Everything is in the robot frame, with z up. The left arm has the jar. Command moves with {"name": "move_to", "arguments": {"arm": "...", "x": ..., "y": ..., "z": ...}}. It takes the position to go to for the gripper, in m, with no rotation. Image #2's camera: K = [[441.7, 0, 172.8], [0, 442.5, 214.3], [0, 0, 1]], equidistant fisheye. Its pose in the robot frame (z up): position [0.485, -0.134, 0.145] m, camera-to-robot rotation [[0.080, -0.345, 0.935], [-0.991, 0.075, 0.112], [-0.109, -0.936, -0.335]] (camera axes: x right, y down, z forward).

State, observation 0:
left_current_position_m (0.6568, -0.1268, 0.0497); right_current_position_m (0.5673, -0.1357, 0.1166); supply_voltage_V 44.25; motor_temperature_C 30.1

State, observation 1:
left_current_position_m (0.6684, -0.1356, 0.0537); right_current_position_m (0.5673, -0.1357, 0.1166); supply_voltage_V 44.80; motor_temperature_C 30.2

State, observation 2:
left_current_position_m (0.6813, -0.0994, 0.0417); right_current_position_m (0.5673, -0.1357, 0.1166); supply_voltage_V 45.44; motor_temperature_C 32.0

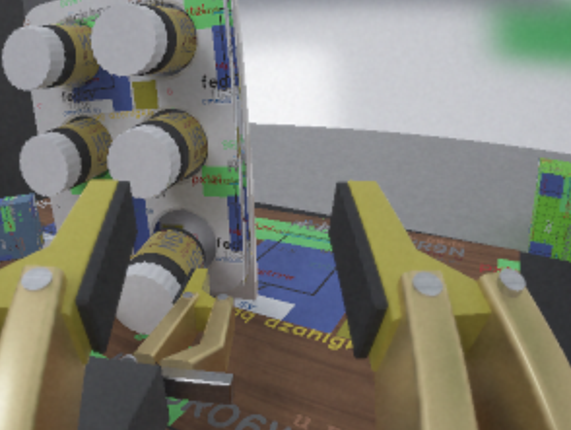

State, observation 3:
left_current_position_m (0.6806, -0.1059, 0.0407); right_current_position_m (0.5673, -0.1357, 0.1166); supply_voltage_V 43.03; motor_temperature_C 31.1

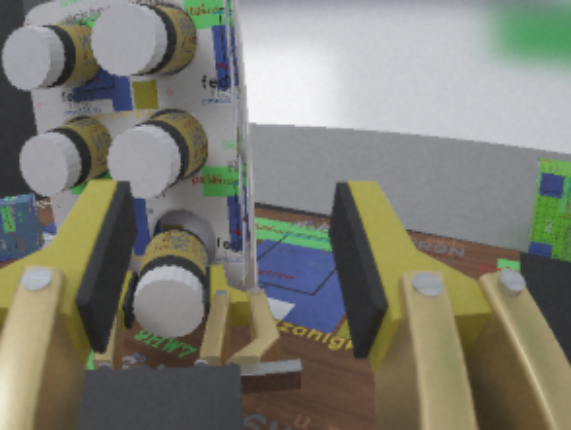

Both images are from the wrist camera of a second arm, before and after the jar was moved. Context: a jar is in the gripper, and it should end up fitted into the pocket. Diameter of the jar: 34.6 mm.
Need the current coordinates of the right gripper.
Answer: (0.5673, -0.1357, 0.1166)
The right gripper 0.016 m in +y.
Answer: {"name": "move_to", "arguments": {"arm": "right", "x": 0.5673, "y": -0.1197, "z": 0.1166}}
